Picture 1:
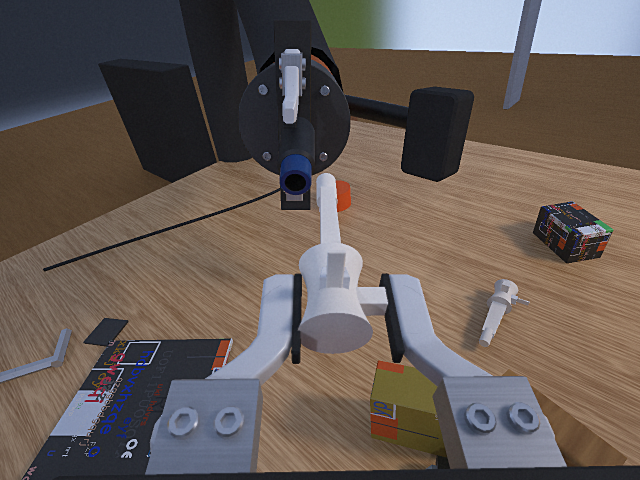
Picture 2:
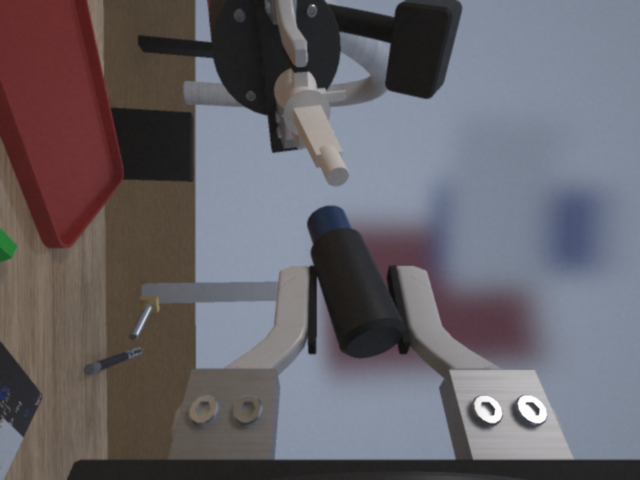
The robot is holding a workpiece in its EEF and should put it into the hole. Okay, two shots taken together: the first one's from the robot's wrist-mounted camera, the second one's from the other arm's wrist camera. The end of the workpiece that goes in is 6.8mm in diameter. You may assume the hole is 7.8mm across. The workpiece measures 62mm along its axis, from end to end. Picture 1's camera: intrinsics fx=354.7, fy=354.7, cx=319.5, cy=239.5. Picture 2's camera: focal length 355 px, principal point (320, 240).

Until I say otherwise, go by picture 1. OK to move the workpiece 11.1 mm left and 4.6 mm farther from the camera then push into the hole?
Yes. It's already straight, so go ahead.
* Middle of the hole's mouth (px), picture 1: (295, 182)
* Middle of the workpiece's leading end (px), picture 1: (325, 180)
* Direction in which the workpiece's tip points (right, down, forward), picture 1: [-0.02, -0.69, 0.72]
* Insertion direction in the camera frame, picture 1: [-0.02, -0.69, 0.72]
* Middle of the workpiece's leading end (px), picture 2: (337, 177)
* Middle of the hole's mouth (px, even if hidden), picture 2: (326, 220)
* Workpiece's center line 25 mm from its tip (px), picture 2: (317, 134)
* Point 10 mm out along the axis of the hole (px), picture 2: (318, 199)
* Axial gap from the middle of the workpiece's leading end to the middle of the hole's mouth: 5.3 mm
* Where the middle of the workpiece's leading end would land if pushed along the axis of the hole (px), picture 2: (343, 188)
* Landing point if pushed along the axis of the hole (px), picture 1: (325, 172)

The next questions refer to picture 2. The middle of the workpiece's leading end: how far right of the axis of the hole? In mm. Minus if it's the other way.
8.0

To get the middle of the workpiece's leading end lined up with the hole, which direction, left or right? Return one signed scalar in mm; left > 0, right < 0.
8.0

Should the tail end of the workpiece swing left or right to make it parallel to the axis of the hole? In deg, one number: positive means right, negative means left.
0

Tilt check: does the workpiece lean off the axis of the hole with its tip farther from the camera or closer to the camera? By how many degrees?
0°
